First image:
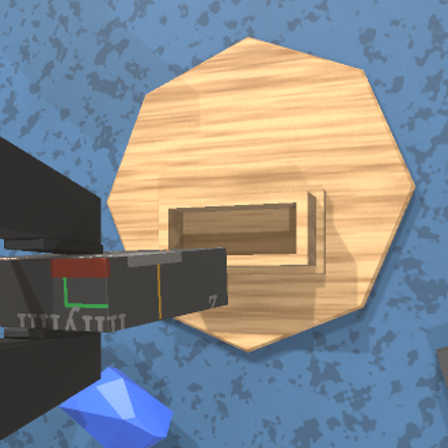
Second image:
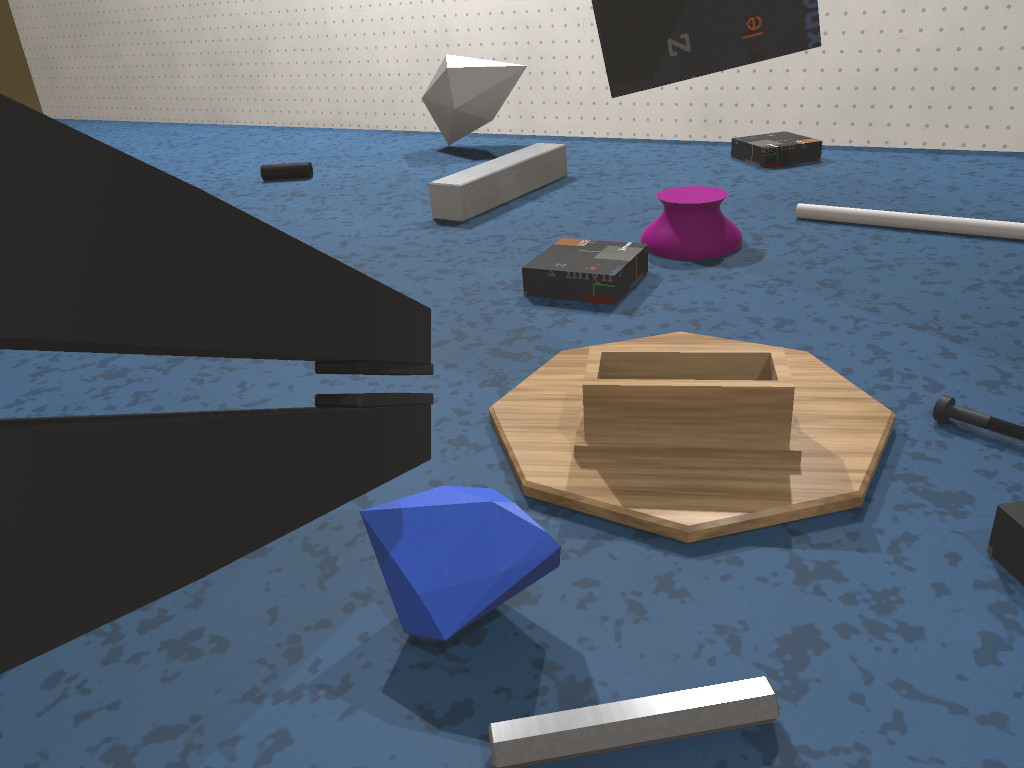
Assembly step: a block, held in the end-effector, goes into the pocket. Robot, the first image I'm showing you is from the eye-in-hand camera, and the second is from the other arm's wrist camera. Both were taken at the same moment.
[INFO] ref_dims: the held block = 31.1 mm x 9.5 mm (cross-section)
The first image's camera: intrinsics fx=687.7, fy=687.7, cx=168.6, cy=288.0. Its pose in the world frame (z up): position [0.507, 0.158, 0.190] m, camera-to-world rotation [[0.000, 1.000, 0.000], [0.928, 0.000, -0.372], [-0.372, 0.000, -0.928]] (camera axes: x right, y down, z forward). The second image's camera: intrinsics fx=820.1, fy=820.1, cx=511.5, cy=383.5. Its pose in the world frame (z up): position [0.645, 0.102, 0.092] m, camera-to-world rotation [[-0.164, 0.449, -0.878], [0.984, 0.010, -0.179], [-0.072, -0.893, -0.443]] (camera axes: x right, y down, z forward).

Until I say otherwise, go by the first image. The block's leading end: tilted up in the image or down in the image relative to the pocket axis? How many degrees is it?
up, 7°
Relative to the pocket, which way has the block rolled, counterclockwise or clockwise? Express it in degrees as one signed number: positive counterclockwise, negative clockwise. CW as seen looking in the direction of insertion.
0
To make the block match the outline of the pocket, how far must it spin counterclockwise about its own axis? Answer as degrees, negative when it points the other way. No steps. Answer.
0
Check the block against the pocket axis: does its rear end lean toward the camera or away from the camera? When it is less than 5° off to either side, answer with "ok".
away
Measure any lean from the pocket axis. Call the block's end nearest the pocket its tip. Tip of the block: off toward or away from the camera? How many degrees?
Toward, 10°
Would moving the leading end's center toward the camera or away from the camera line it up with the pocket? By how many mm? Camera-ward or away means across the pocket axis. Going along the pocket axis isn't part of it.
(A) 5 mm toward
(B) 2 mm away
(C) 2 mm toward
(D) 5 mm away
D
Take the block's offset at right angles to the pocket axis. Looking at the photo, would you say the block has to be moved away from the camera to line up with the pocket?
Yes
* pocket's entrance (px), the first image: [230, 230]
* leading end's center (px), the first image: [150, 276]
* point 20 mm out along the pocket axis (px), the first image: [204, 223]
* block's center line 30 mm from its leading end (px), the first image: [32, 292]
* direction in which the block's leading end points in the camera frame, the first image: [0.54, -0.09, 0.84]
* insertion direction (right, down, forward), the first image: [0.37, 0.00, 0.93]
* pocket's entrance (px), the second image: [685, 365]
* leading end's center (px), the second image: [711, 66]
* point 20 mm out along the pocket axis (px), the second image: [687, 270]
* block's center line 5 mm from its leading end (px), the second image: [706, 33]
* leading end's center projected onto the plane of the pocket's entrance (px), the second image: [700, 395]
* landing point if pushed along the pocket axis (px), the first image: [239, 280]
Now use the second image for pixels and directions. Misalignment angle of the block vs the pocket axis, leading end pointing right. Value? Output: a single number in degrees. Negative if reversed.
10
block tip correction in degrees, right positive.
-10
